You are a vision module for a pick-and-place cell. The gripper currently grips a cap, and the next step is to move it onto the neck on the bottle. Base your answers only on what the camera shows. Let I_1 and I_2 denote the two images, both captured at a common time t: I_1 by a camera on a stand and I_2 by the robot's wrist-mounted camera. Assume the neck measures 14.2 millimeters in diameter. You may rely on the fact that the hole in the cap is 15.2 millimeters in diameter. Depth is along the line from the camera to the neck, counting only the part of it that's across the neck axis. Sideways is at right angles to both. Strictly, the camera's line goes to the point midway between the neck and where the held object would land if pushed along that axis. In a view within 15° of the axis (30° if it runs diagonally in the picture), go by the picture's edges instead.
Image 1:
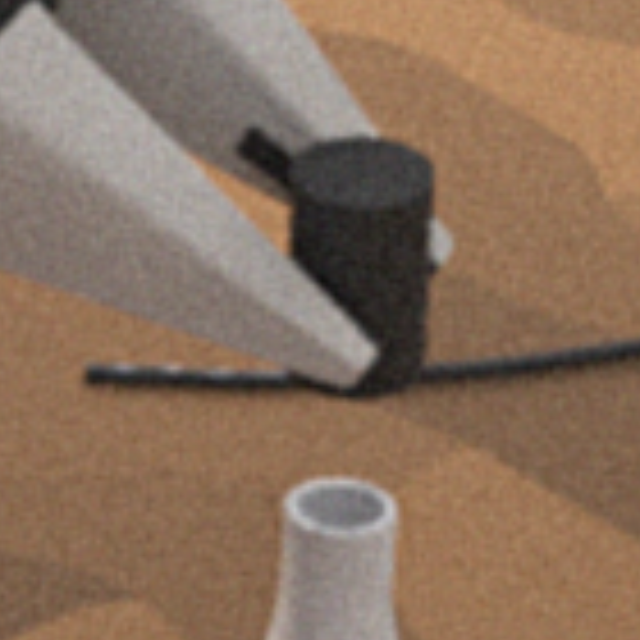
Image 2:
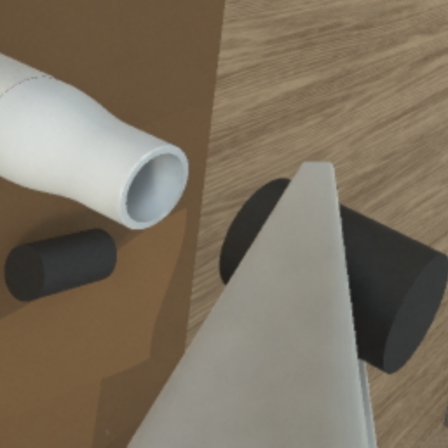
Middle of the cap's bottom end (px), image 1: (355, 364)
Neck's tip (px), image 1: (340, 506)
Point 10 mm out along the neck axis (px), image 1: (344, 439)
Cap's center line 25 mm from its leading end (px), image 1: (361, 194)
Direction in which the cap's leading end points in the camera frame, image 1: [0.04, 0.85, 0.52]
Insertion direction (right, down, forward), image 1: [0.01, 0.89, 0.46]
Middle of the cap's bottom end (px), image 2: (259, 231)
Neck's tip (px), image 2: (155, 187)
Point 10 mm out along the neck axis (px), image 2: (202, 210)
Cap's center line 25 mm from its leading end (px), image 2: (397, 302)
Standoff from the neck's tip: 21 mm
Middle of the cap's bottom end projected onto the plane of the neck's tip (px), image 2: (158, 183)
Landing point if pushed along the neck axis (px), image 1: (346, 506)
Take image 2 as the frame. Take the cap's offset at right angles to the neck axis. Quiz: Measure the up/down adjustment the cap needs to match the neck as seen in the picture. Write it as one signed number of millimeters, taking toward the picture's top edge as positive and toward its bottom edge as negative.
-1 mm
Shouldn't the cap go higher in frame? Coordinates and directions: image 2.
No
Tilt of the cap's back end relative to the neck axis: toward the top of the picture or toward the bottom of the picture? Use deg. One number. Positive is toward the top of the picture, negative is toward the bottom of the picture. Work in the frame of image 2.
-1
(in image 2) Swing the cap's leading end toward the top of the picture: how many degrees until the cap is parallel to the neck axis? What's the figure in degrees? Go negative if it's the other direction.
-1
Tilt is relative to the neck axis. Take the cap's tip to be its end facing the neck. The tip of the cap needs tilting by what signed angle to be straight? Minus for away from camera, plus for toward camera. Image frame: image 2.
-4°
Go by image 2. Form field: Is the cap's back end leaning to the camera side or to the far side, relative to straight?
The back end leans 4° to the far side.
